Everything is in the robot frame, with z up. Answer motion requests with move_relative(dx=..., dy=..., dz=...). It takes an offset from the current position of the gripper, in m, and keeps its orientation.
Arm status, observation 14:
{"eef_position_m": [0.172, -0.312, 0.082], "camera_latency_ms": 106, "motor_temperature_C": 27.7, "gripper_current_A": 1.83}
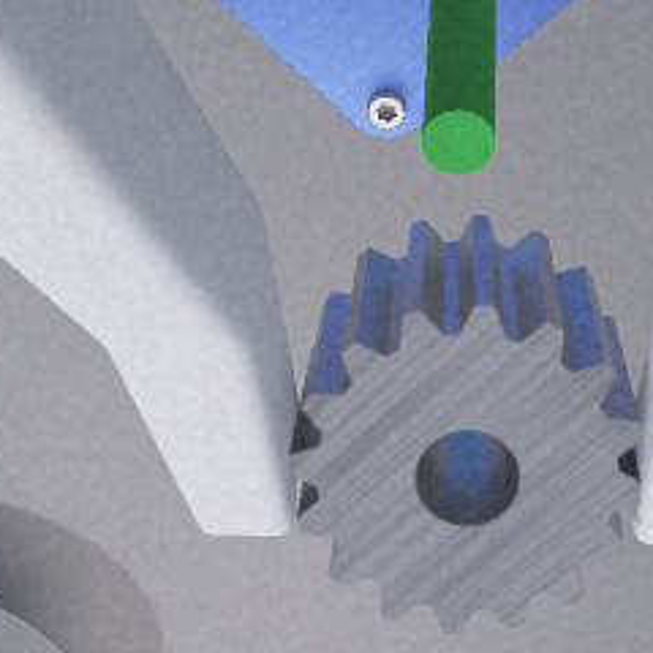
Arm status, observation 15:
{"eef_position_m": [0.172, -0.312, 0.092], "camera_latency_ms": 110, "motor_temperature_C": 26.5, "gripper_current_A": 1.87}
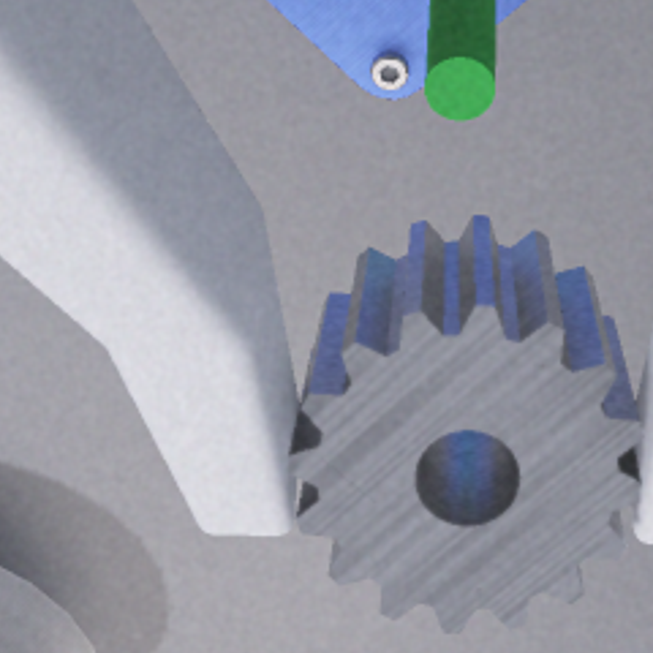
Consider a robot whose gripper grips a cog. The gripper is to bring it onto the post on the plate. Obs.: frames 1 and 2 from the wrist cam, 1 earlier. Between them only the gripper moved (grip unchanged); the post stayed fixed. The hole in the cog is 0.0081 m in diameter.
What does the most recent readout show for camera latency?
110 ms
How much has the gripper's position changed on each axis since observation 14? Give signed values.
[0.000, 0.000, 0.010]
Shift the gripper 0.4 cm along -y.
move_relative(dx=0.000, dy=-0.004, dz=0.000)
